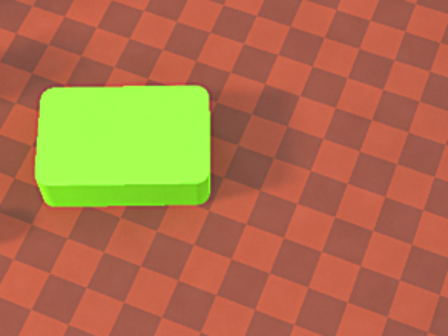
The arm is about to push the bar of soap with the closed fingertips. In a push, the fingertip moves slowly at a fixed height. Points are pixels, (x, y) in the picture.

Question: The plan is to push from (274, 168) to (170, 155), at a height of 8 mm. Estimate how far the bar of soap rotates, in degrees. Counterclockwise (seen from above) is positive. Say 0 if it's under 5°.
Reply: 0

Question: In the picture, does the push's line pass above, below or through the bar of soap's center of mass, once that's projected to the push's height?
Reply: Through it

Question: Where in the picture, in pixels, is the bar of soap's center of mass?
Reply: (125, 146)

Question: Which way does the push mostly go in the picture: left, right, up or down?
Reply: left
